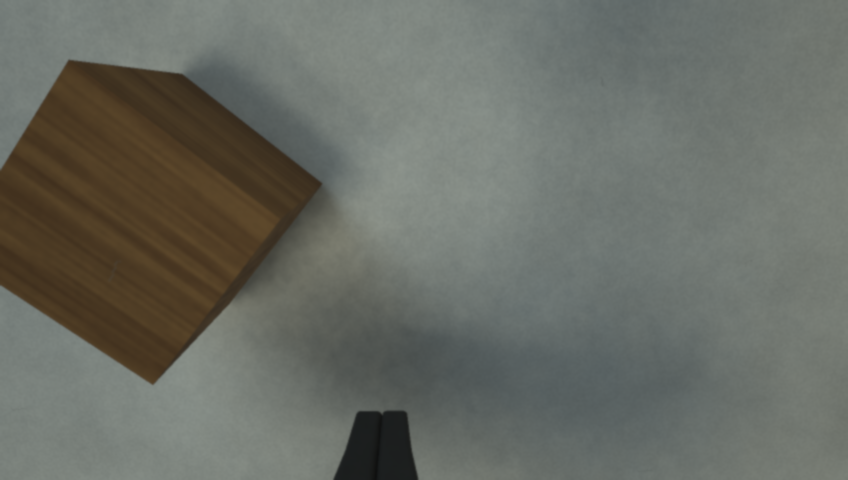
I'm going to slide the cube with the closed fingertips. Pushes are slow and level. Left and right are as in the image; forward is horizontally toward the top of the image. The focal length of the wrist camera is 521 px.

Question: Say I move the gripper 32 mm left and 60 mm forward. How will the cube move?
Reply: It slides, and turns counterclockwise by about 45° (seen from above).
